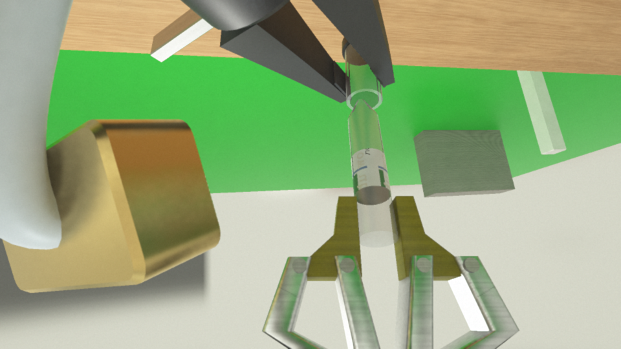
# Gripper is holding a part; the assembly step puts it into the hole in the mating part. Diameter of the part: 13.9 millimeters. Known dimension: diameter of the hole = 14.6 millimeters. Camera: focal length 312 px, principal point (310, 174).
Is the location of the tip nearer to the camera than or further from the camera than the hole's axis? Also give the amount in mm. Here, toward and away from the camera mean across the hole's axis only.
Nearer, 5.3 mm
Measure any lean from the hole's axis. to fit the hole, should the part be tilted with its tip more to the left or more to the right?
right
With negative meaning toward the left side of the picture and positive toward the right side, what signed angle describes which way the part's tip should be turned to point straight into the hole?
+3°
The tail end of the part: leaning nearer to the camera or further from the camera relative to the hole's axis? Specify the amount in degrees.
Nearer, 10°
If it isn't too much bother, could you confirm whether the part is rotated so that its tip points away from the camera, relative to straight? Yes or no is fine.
Yes
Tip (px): (360, 101)
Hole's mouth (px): (364, 101)
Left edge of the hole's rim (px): (349, 102)
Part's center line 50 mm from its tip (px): (371, 187)
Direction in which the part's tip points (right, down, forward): [0.01, -0.81, 0.59]
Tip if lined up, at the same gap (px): (364, 107)
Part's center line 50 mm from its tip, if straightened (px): (366, 198)
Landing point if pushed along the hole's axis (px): (360, 94)
